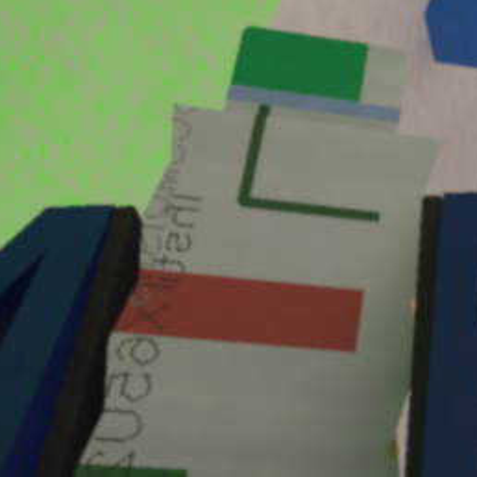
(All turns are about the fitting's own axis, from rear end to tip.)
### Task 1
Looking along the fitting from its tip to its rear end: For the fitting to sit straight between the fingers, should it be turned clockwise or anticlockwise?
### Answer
clockwise
